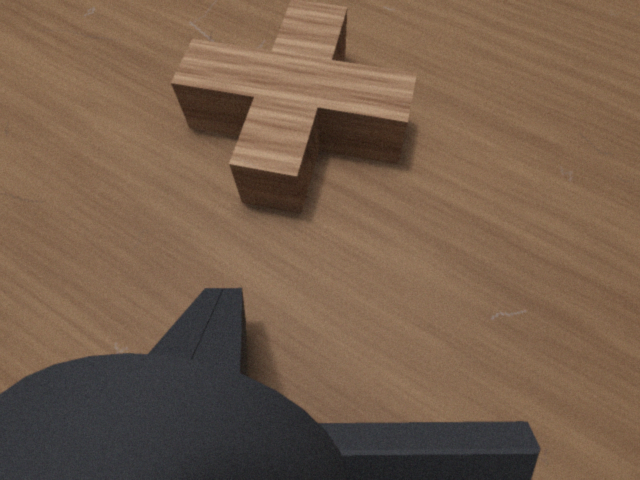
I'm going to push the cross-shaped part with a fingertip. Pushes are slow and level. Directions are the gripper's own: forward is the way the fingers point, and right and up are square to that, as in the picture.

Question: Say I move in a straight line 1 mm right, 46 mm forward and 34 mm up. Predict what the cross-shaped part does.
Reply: It slides, and turns clockwise by about 10° (seen from above).

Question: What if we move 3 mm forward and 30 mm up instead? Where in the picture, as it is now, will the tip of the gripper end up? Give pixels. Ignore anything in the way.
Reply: [213, 191]

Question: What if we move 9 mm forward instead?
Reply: [232, 282]

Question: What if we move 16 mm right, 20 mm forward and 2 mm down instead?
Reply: [291, 268]

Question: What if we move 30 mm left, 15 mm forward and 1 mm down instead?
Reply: [133, 275]

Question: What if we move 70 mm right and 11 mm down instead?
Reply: [490, 334]
